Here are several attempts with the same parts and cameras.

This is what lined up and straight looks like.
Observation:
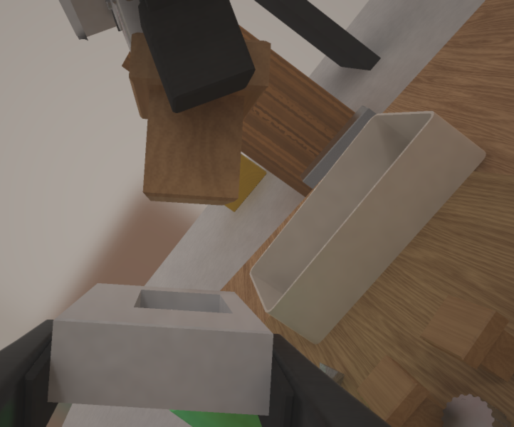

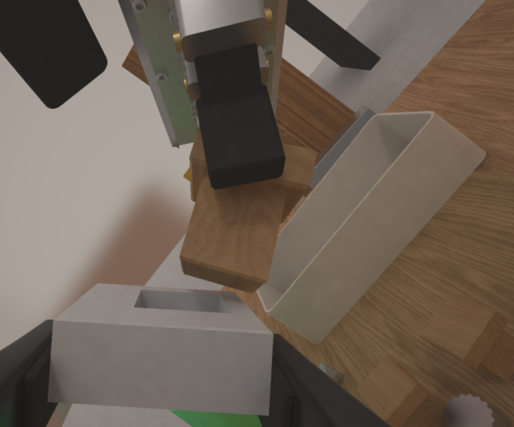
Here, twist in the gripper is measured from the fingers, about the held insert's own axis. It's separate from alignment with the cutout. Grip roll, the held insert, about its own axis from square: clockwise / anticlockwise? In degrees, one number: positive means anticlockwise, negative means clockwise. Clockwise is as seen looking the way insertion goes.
8
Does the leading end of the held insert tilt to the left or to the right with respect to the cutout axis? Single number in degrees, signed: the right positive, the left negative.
-12
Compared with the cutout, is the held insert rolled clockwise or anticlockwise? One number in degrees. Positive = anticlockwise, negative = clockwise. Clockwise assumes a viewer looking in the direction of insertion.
-7
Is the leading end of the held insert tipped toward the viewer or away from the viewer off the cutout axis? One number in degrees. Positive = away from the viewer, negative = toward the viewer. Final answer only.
-17
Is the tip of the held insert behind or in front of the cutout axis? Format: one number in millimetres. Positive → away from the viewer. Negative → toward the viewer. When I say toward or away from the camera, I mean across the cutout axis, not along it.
5.7
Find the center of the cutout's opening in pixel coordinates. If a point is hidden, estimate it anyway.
(181,300)
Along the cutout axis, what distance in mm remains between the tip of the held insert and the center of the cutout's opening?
5.7 mm

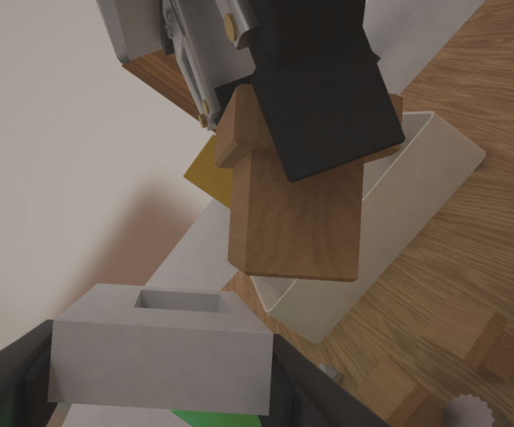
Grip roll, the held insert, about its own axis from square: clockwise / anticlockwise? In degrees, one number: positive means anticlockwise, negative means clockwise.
0
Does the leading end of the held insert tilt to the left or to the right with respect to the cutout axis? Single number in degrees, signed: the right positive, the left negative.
0
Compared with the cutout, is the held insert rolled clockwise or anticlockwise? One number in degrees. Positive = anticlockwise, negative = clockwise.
0
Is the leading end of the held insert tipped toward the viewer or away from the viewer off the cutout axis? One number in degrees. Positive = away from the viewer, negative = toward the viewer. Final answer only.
0
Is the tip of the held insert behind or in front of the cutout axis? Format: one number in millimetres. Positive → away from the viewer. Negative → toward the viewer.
-9.9
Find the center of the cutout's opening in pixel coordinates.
(181,300)
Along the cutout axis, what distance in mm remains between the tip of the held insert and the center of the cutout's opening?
10.6 mm

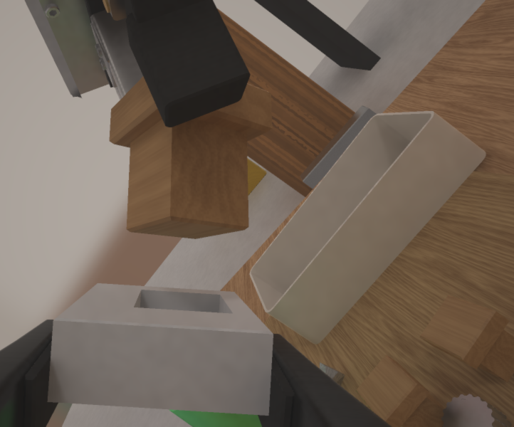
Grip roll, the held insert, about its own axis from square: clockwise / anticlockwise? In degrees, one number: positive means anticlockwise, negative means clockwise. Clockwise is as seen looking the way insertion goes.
31
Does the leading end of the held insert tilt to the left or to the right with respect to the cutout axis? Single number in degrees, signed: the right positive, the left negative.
3
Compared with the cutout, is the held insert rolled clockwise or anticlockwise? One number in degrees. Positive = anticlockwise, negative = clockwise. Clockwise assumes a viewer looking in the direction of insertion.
31
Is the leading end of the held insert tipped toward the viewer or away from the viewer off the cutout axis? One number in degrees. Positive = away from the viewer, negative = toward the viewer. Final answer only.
-10
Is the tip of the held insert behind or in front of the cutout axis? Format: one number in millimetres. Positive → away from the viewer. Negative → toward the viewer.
-3.6
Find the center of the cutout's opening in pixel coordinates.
(181,300)
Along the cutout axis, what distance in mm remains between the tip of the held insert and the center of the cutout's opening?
18.2 mm

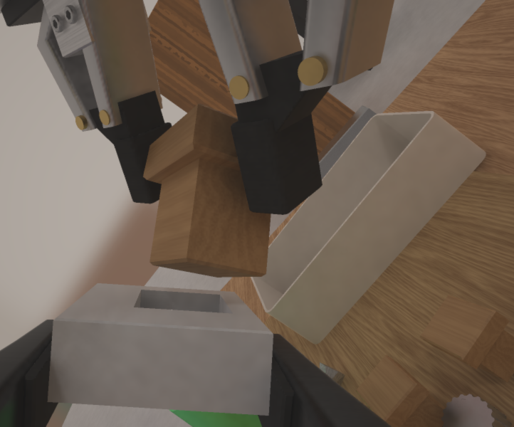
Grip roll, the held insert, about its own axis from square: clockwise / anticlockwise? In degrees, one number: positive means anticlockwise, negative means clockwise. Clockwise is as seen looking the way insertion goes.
-19
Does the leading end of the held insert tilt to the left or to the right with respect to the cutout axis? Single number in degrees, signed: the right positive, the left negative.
-4
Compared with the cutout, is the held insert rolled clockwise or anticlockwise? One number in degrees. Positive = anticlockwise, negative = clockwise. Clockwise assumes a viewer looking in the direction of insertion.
24
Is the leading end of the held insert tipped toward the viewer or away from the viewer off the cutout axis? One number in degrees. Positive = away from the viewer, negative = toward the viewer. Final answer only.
-13
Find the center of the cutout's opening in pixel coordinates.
(181,300)
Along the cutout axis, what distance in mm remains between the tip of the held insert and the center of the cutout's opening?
8.1 mm

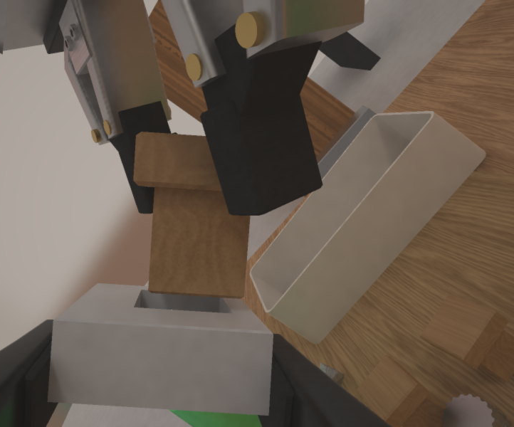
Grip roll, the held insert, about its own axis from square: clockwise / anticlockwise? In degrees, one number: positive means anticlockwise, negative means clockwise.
-26
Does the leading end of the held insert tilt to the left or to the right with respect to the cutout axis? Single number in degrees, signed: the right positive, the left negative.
0
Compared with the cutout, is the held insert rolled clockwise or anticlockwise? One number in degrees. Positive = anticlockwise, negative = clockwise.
0
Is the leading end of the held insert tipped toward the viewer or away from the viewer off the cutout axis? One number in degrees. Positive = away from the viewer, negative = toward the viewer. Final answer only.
5
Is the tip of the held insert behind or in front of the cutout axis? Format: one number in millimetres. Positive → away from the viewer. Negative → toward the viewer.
0.4
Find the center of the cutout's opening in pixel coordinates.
(181,300)
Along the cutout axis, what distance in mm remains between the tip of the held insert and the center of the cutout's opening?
4.2 mm

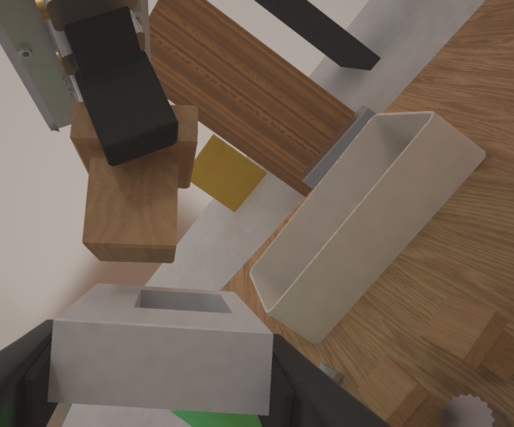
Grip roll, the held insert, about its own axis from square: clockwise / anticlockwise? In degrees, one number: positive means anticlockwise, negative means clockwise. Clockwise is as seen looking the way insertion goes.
0
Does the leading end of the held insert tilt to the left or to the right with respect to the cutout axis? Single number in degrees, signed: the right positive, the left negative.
1
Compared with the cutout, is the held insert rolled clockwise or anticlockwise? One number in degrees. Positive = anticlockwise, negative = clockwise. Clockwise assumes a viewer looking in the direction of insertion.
0
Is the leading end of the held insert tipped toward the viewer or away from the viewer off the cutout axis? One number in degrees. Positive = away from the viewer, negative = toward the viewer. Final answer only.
-15
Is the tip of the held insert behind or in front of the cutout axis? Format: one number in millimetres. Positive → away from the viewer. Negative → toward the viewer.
1.4
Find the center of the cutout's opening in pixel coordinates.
(181,300)
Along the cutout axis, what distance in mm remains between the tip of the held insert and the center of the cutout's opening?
10.7 mm

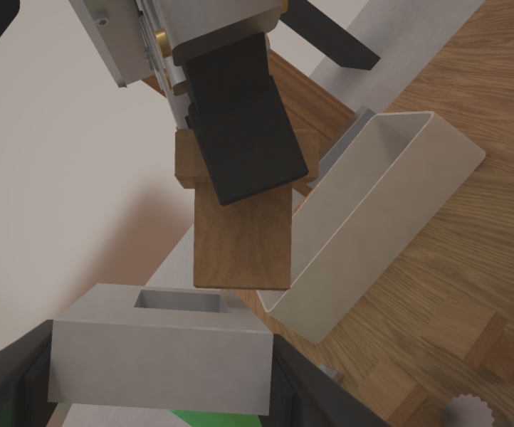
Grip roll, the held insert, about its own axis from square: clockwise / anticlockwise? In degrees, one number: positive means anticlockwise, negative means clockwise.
0
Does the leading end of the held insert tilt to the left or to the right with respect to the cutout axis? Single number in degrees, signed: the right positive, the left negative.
3
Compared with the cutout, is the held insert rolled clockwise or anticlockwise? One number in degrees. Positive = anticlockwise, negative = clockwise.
-4
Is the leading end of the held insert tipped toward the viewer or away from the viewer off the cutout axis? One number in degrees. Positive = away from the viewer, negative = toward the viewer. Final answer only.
2
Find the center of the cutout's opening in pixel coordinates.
(181,300)
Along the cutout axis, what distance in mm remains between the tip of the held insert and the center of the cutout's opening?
5.8 mm
